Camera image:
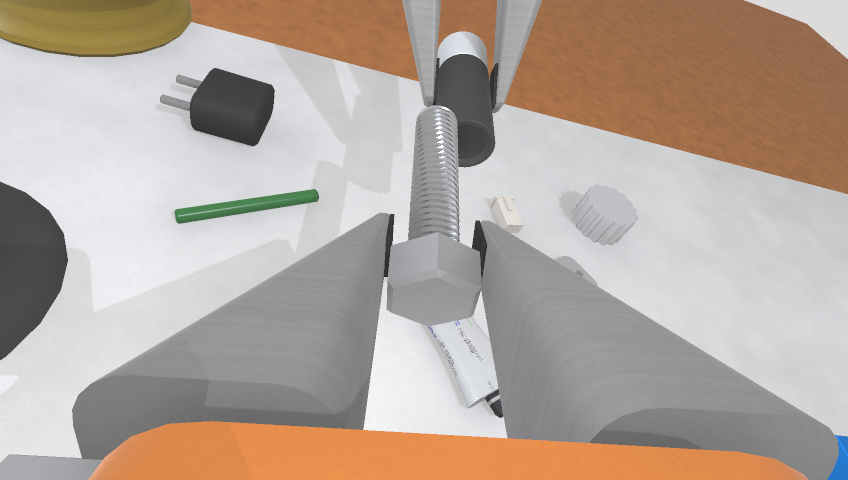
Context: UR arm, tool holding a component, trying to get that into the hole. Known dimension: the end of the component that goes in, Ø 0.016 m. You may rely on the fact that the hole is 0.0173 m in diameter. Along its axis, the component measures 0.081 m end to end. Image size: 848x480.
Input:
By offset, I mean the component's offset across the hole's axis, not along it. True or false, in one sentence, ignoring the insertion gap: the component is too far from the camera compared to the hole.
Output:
False, it is not too far from the camera.
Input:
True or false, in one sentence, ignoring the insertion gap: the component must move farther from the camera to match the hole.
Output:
True, it must move farther from the camera.
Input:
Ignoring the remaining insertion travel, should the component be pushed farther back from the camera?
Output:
Yes.
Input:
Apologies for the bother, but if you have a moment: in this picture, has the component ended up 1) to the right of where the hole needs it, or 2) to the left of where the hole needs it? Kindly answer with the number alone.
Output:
2
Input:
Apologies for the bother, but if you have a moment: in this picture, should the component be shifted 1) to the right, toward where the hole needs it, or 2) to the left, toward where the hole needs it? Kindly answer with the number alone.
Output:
1
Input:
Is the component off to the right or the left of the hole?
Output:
It's off to the left.
